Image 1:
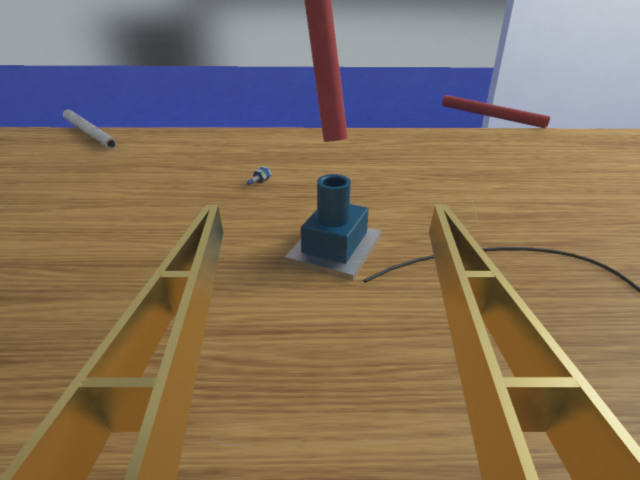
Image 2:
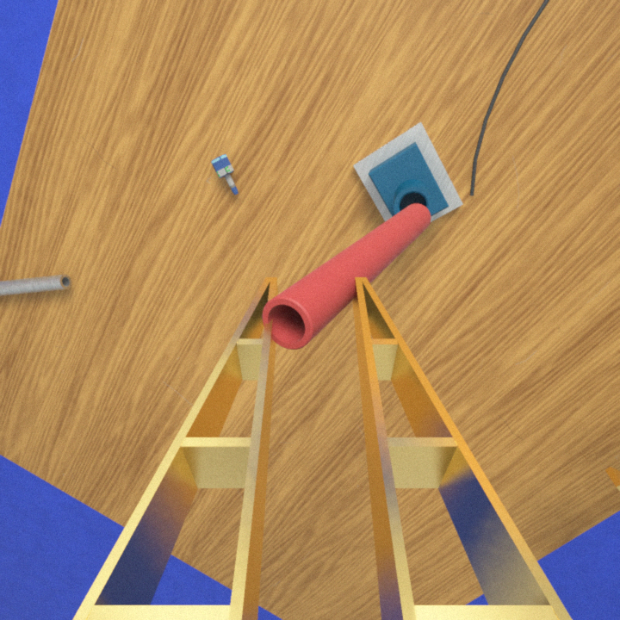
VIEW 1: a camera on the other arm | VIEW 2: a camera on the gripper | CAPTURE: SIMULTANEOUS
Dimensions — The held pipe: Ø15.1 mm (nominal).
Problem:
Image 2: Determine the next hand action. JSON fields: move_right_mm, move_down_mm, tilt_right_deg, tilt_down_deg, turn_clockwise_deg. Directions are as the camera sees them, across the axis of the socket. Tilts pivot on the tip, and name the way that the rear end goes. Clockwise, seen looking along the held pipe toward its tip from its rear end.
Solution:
{"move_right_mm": -0.8, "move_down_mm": -0.2, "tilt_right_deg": 16, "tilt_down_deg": 0, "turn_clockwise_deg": 0}
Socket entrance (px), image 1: [333, 181]
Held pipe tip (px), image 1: [335, 139]
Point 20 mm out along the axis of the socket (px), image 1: [334, 152]
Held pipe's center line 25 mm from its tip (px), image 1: [330, 97]
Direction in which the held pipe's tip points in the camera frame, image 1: [0.14, 0.94, 0.32]
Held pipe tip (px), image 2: [416, 218]
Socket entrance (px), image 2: [413, 206]
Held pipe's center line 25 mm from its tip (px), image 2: [402, 229]
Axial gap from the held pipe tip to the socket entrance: 29 mm
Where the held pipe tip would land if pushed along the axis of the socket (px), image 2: [414, 207]
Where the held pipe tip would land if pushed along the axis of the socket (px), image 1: [334, 181]
